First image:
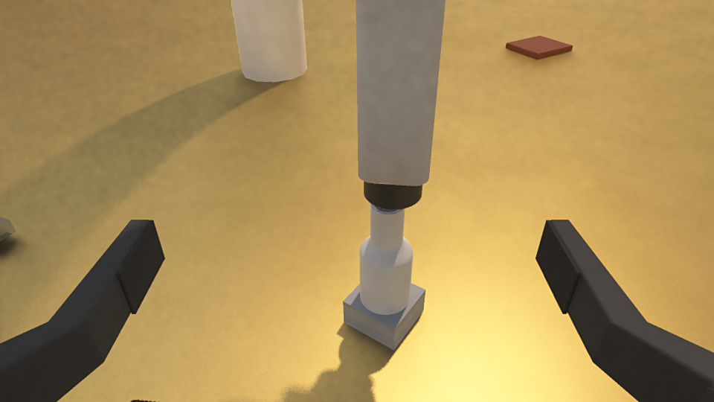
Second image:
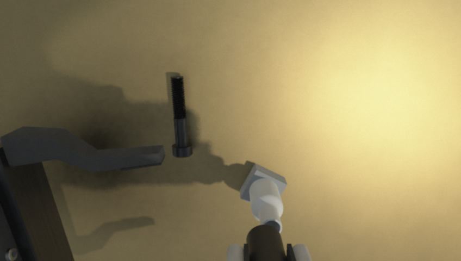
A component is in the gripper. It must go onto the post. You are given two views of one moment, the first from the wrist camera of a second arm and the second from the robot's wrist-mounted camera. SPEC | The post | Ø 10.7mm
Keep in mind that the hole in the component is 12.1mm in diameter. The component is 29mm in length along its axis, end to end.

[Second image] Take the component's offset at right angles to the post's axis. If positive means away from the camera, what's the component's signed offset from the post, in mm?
+0.7 mm

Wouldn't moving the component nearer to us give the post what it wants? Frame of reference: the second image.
Yes

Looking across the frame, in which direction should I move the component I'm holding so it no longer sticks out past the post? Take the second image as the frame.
To the right.

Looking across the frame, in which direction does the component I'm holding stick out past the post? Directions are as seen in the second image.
To the left.

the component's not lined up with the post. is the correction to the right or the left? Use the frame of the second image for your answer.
to the right
